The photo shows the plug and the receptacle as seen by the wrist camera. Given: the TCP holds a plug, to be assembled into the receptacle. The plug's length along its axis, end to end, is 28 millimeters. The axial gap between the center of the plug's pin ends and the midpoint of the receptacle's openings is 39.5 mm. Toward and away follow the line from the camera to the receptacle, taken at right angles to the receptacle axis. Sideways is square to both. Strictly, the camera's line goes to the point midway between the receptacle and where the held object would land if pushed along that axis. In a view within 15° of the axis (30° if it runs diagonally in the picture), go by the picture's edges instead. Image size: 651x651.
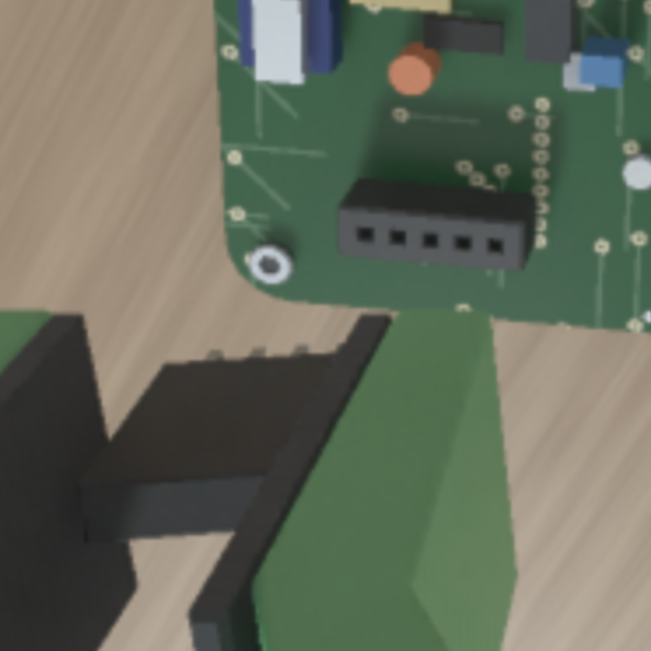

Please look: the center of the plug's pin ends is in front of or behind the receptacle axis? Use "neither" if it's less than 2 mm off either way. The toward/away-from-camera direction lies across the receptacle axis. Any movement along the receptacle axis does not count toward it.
in front

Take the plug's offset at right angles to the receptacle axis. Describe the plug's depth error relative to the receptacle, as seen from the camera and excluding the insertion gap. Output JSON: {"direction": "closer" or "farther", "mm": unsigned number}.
{"direction": "closer", "mm": 9.2}

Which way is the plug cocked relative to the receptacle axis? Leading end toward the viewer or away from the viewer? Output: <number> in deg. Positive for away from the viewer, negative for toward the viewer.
+12

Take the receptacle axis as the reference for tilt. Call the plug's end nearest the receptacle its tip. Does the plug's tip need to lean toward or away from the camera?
It needs to lean toward the camera.

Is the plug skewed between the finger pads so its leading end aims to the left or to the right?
left

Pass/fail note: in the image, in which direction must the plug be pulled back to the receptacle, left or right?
Right

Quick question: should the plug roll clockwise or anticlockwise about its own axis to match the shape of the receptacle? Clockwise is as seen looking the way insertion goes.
clockwise

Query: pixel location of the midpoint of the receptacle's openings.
[430, 240]

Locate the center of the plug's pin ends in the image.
[302, 350]

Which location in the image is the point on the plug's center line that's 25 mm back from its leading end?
[231, 486]

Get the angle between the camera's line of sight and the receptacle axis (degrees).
32°

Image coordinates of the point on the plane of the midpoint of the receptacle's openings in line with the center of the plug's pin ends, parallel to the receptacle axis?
[425, 152]

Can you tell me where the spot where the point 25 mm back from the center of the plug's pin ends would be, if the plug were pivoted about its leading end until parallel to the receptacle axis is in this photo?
[187, 537]
